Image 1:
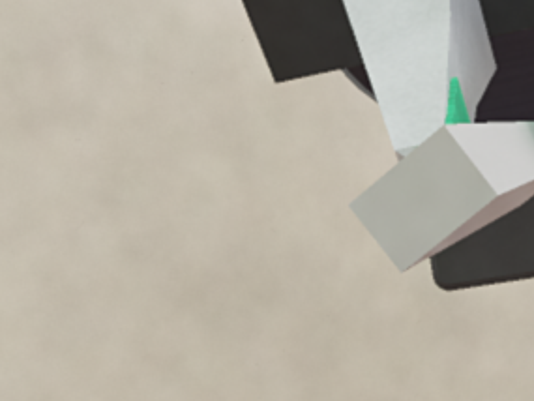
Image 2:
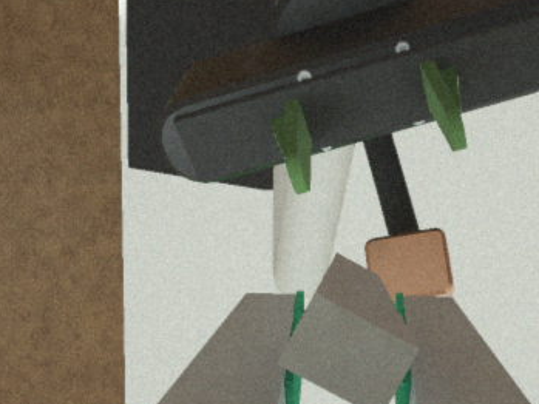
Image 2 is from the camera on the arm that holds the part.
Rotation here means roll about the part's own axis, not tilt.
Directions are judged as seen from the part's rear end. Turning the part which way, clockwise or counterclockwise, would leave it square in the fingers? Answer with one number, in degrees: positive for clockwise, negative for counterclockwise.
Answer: -27.6
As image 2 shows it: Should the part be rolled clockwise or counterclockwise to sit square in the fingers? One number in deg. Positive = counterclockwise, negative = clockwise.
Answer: 27.6
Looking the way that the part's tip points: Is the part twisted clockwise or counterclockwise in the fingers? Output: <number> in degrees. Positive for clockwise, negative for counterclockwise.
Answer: 27.6
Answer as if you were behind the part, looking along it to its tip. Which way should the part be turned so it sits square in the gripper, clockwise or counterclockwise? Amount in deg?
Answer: Counterclockwise, 27.6 degrees
